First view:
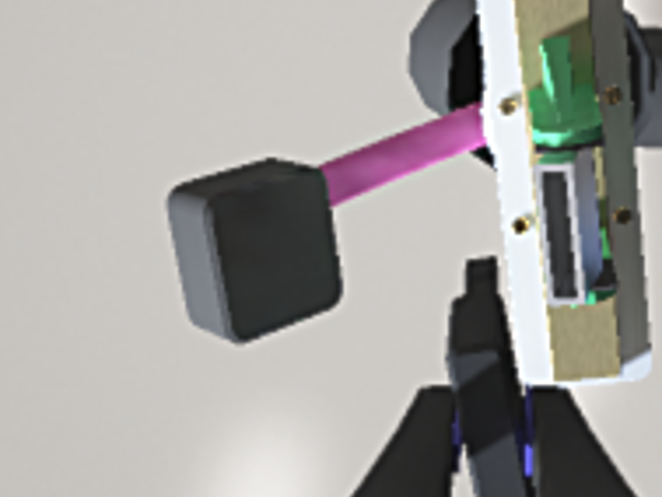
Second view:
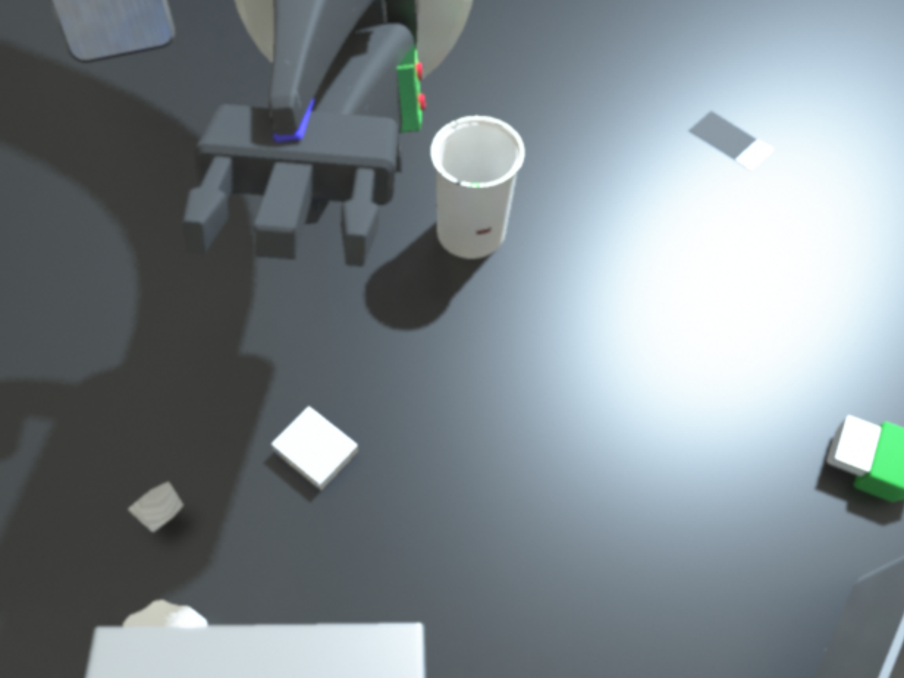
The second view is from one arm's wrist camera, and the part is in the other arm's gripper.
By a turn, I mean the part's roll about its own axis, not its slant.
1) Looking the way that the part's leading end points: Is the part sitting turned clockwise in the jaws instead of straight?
No
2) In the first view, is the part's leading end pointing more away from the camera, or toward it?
Away
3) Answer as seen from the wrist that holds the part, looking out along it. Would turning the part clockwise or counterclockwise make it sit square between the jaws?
Clockwise
